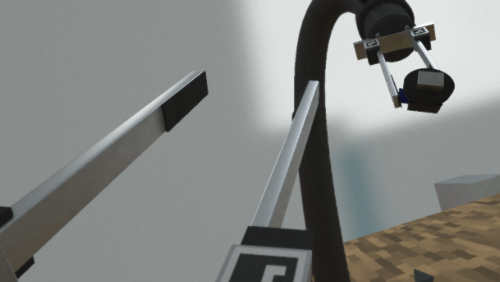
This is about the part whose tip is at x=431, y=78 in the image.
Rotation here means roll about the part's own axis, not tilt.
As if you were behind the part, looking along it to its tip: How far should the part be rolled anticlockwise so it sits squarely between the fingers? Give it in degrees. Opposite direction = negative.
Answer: -21
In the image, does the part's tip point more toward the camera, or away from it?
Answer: Toward
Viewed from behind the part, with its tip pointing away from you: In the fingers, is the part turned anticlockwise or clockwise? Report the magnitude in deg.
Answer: Anticlockwise, 21°
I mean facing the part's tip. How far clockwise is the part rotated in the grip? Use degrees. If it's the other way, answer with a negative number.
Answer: 21
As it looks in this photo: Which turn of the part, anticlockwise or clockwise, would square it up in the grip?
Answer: Anticlockwise
